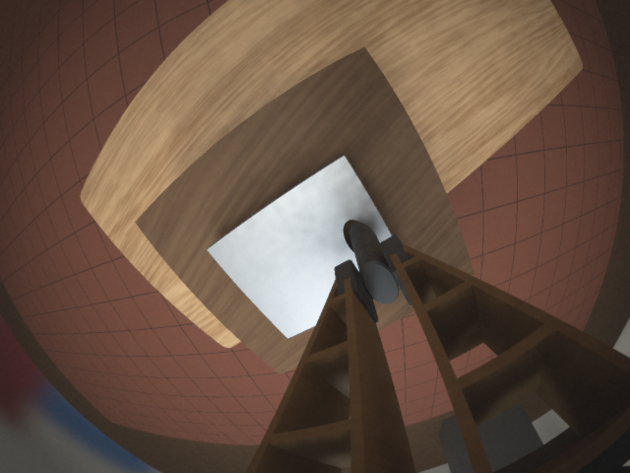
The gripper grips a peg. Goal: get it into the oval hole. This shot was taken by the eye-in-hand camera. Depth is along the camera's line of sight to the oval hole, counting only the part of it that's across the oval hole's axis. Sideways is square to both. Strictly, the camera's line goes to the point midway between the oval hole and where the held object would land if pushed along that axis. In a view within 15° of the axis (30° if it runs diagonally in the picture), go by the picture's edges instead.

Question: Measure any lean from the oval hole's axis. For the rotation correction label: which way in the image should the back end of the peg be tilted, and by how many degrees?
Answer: Right, 2.7°

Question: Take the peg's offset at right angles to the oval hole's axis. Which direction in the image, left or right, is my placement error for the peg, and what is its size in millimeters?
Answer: Right, 2.2 mm

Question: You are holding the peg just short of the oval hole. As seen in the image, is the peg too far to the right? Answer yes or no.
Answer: Yes

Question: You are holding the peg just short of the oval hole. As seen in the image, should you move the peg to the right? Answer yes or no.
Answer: No

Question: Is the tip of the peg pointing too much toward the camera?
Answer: Yes

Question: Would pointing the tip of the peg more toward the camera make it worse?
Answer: Yes
